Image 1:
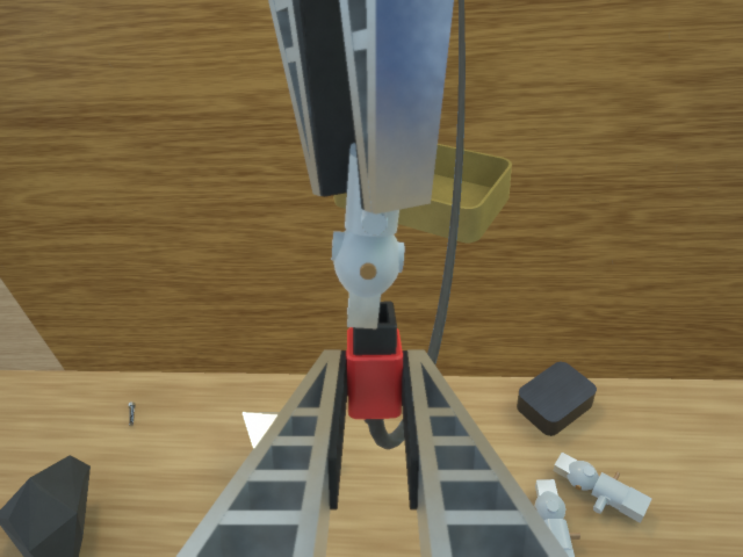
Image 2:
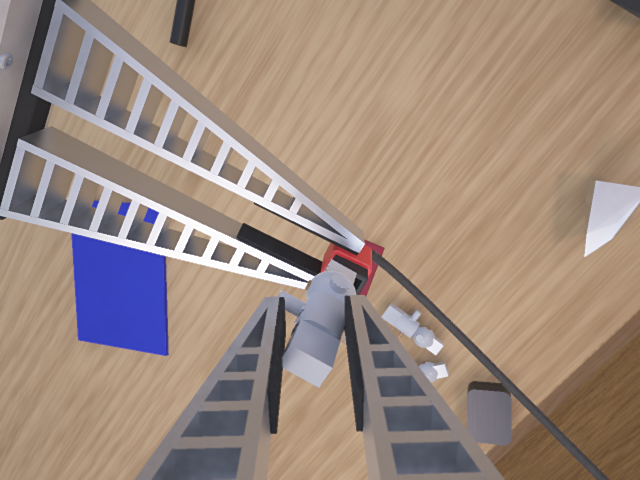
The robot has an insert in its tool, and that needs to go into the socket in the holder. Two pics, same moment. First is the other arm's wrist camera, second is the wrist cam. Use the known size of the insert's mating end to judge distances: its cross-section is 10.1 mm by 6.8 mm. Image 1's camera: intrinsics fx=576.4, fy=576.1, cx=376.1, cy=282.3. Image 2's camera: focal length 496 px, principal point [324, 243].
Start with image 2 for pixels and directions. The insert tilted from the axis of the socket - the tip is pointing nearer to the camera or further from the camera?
Nearer
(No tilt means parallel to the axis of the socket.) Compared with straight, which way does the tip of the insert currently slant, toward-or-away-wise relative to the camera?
Toward the camera
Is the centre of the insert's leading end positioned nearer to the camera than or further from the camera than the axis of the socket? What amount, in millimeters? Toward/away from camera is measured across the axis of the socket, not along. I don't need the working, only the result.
Nearer, 4.0 mm
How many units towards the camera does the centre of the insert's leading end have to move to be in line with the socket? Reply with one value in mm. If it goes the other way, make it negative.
-4.0
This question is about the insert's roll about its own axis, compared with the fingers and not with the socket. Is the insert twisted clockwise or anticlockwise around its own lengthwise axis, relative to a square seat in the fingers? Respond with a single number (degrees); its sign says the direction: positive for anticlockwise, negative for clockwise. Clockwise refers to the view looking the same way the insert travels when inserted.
-27
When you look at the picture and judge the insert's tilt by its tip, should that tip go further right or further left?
The tip should go further left.
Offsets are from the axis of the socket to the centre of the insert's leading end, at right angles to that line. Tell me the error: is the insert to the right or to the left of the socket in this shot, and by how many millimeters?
To the left, 2.1 millimeters
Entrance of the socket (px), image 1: [373, 313]
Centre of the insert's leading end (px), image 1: [362, 316]
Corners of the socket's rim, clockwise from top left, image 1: [358, 303], [387, 303], [389, 322], [359, 323]
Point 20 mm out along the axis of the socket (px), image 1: [373, 234]
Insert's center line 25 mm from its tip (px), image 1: [371, 218]
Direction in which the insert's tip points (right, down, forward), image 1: [-0.09, 0.87, 0.49]
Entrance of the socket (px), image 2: [344, 282]
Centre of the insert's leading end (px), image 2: [339, 273]
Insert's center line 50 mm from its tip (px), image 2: [306, 363]
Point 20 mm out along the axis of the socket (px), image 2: [342, 311]
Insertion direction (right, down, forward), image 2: [0.08, -0.39, 0.92]
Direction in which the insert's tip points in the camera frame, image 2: [0.20, -0.42, 0.88]
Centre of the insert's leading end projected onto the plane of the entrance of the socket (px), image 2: [339, 271]
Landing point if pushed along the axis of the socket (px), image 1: [362, 319]
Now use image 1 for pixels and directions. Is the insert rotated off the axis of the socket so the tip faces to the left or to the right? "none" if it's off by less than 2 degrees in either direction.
Left
